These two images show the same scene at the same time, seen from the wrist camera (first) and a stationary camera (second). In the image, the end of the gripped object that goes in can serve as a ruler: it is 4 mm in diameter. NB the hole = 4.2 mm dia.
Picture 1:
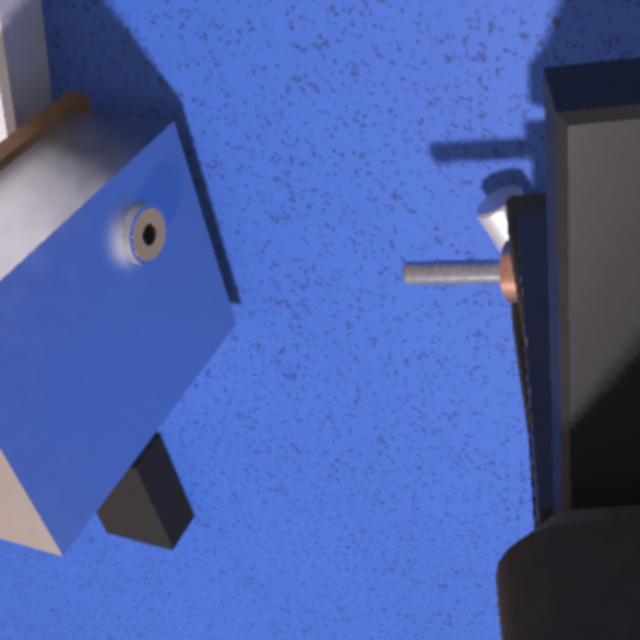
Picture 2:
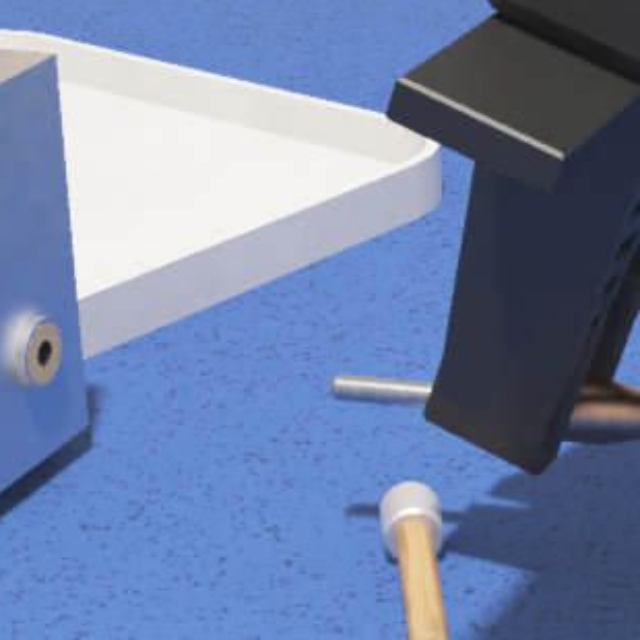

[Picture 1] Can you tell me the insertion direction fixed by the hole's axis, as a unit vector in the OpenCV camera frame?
[-0.93, -0.13, 0.33]
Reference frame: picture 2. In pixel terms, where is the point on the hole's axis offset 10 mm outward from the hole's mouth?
[99, 361]
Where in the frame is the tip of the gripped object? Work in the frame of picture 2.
[334, 386]
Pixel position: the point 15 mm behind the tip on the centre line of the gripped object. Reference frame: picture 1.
[491, 271]
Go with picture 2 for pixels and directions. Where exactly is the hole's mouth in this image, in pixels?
[44, 353]
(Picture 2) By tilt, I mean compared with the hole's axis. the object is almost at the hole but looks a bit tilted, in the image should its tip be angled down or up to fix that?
its tip should be angled up.
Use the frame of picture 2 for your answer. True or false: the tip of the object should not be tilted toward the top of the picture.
False
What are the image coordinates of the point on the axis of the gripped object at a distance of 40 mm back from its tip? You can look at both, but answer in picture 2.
[593, 410]
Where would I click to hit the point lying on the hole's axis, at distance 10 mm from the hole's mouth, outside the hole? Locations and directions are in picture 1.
[195, 240]
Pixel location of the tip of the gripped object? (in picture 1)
[405, 273]
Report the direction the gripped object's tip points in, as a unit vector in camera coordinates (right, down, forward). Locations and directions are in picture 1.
[-0.91, 0.01, 0.41]
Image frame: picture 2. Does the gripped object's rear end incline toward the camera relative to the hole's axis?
No
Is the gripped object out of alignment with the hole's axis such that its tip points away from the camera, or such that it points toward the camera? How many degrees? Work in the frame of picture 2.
Toward, 9°
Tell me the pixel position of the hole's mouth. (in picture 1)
[149, 234]
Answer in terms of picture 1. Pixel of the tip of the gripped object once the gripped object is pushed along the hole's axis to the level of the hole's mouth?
[146, 238]
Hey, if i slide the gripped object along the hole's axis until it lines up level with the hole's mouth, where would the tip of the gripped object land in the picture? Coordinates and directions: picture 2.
[43, 346]
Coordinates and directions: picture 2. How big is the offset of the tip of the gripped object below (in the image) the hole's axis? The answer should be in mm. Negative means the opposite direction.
-1.0
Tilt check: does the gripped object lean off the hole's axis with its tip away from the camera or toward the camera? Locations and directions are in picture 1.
Away
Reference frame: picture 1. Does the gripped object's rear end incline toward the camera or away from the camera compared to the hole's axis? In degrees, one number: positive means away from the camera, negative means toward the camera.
-5
